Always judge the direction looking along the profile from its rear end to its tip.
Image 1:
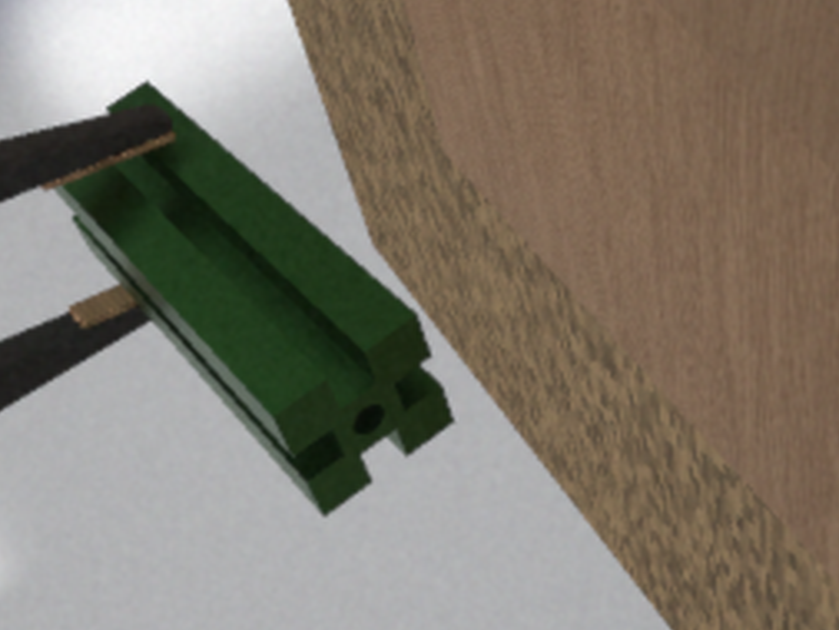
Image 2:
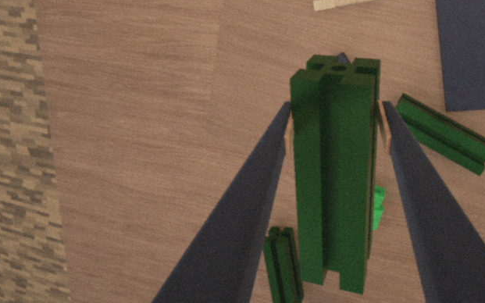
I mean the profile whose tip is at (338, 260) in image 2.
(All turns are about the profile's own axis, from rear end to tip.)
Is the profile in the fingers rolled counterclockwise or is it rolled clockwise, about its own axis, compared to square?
clockwise
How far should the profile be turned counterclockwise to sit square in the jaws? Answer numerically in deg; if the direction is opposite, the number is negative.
13.5
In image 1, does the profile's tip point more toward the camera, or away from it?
toward
